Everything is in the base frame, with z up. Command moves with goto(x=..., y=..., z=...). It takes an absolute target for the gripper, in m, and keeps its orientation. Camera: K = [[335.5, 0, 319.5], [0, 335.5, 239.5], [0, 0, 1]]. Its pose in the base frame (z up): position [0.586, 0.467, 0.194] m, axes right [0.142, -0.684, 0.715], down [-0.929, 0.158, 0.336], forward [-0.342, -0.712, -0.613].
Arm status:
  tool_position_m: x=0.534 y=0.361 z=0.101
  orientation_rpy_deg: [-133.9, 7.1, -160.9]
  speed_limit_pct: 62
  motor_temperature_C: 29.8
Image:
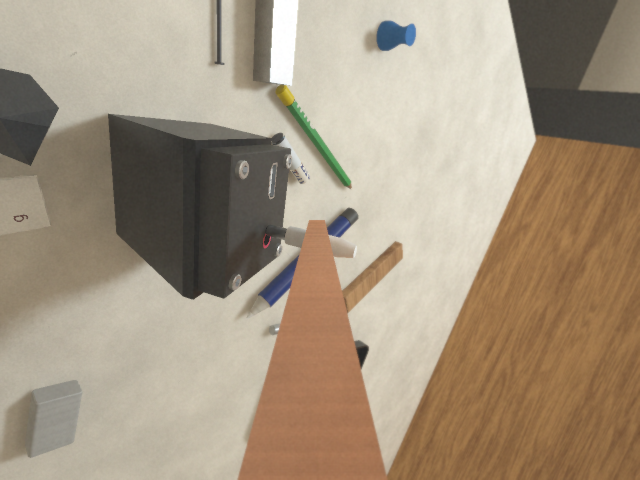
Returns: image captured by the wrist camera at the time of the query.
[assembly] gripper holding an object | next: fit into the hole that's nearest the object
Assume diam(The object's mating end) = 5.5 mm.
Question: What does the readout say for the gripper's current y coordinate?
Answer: 0.361
